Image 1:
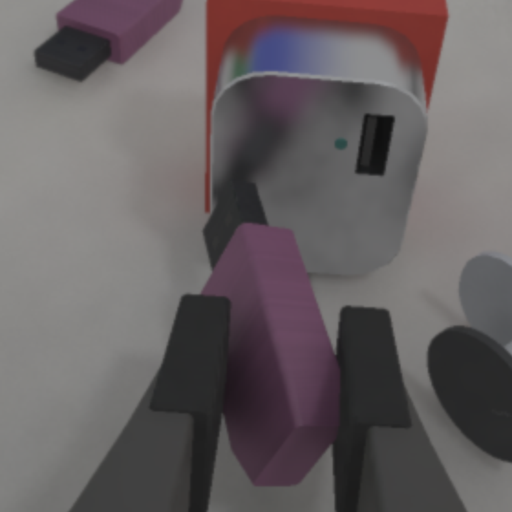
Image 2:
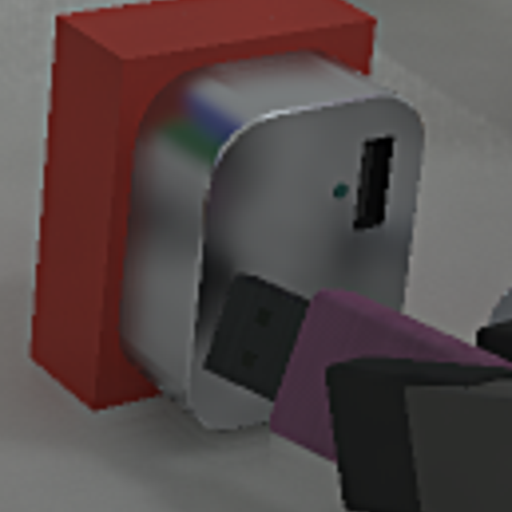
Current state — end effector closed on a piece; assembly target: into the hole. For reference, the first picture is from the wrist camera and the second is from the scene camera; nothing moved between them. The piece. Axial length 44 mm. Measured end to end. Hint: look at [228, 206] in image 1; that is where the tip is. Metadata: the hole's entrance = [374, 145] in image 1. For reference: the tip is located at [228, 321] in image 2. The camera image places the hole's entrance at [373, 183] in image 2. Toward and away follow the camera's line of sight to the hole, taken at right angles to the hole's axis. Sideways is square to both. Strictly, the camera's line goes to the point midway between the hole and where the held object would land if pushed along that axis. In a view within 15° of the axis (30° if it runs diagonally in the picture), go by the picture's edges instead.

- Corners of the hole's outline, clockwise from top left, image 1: [364, 113], [395, 115], [384, 176], [354, 173]
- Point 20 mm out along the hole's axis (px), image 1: [378, 241]
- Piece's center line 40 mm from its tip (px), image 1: [289, 429]
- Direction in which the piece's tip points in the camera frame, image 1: [-0.27, -0.66, 0.70]
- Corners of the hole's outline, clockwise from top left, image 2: [363, 140], [394, 134], [383, 225], [352, 231]
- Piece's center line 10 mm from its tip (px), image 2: [295, 352]
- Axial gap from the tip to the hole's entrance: 2.6 mm
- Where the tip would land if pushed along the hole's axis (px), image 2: [215, 311]
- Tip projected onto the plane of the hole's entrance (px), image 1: [229, 195]
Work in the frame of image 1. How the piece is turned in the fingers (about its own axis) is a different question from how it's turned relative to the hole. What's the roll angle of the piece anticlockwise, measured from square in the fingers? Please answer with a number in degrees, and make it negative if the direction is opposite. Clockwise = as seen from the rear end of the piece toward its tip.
-22
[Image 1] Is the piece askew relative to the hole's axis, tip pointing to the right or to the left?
Left
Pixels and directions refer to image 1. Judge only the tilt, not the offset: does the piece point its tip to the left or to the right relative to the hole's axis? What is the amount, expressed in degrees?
Left, 17°
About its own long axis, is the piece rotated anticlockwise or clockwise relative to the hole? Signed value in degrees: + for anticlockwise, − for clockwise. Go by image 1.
-22
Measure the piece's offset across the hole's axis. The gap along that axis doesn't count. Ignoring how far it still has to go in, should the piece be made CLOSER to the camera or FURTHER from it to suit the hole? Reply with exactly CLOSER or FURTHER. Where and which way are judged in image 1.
CLOSER
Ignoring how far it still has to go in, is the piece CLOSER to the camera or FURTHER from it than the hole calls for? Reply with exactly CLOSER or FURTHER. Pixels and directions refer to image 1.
FURTHER
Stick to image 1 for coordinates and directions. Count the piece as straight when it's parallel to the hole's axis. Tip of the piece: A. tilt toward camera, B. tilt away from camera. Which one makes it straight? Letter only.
B
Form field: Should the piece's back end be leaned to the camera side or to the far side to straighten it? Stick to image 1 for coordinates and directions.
The back end should be leaned 2° to the camera side.
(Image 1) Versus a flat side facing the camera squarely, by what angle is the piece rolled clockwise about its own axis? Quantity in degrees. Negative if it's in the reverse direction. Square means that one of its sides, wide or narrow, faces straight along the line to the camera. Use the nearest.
34
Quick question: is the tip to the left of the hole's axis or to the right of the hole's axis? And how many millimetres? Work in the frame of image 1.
Left, 22.3 mm
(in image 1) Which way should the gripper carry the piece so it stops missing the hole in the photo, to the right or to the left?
It should carry it to the right.
